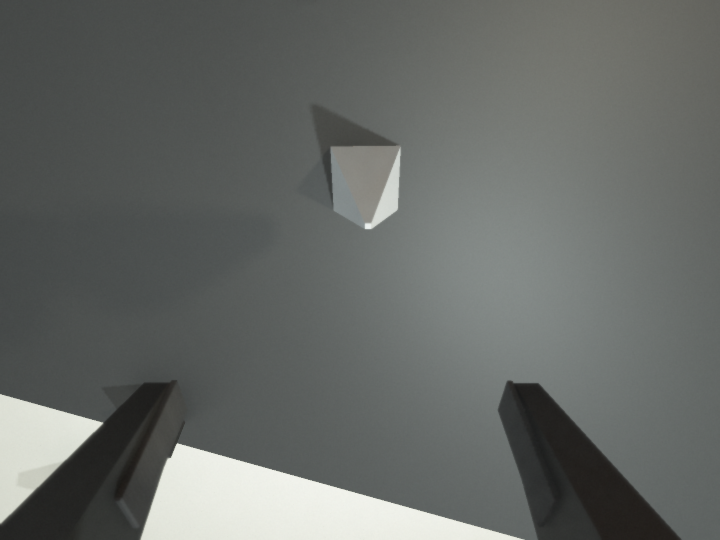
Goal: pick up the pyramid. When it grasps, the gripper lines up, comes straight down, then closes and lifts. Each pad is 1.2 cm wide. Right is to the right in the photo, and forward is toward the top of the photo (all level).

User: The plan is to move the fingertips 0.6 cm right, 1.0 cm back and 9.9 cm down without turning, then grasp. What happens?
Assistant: The fingers miss it, and close on air.

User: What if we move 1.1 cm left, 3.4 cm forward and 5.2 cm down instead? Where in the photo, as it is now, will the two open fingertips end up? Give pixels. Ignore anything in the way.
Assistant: [180, 191] and [440, 193]

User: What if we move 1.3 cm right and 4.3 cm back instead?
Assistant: [256, 482] and [514, 482]

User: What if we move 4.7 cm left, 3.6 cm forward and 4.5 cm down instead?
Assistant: [49, 195] and [325, 197]

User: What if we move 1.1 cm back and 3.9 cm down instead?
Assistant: [230, 325] and [462, 325]
